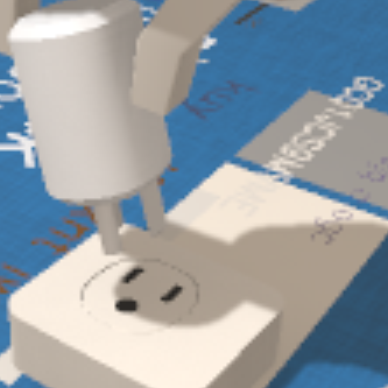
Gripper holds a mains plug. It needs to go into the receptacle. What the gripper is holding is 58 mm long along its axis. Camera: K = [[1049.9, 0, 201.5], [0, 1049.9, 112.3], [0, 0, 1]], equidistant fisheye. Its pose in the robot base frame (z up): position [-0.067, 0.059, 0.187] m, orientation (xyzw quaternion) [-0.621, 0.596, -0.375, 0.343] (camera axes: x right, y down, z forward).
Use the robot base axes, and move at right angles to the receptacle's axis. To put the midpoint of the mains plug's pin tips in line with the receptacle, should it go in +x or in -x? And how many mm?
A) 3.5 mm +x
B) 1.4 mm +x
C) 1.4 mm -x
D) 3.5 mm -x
A

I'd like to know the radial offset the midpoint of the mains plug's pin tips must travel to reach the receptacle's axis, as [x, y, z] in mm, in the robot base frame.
[3.5, -3.6, 0.0]

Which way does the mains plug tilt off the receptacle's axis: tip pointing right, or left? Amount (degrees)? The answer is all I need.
right, 14°

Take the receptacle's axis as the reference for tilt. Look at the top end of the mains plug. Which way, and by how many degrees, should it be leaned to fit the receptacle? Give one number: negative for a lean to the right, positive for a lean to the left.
-14°

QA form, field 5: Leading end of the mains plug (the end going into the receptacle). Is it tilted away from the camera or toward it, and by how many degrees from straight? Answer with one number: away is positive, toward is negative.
-12°

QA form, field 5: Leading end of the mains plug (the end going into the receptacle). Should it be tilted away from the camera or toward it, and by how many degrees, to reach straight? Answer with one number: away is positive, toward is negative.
12°

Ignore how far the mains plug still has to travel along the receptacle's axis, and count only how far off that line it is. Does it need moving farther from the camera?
Yes.

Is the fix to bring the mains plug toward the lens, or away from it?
Away from the lens, 3.4 mm.
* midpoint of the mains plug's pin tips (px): (126, 241)
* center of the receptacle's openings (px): (140, 294)
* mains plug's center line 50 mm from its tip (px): (79, 42)
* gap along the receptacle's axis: 19.1 mm
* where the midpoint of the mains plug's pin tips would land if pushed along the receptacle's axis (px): (125, 302)
